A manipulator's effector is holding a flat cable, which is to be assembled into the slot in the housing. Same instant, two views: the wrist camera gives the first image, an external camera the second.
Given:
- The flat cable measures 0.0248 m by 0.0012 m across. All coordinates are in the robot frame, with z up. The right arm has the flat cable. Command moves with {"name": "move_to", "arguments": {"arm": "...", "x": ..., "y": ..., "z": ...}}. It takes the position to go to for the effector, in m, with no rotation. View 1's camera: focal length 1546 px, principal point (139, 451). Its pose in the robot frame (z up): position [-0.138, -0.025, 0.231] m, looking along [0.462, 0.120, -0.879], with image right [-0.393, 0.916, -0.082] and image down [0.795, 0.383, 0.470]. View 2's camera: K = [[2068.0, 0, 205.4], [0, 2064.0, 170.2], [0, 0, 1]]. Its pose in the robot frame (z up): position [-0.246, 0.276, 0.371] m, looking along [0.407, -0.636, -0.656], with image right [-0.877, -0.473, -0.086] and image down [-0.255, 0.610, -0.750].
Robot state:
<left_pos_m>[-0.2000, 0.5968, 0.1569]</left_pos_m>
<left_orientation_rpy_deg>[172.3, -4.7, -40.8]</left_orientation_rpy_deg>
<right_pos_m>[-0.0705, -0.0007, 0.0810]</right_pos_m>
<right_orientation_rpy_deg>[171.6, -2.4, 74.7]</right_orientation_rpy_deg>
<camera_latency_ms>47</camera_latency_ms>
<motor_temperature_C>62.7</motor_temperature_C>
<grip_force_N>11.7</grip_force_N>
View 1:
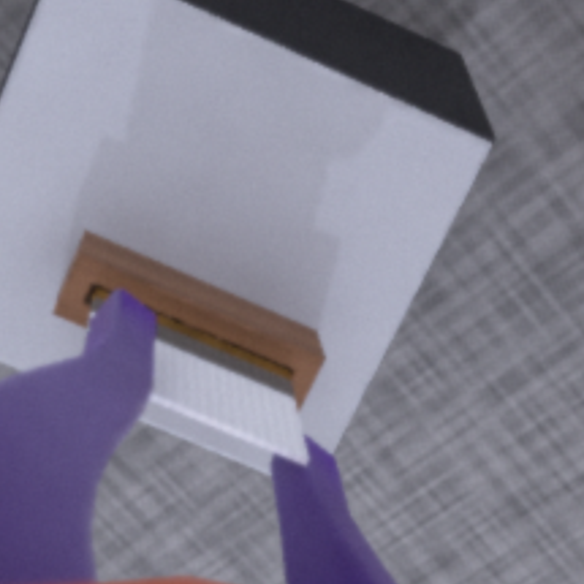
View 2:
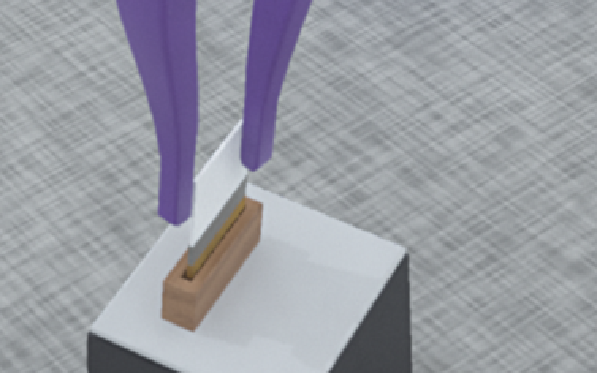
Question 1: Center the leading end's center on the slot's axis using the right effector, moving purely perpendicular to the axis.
{"name": "move_to", "arguments": {"arm": "right", "x": -0.0700, "y": -0.0007, "z": 0.0811}}
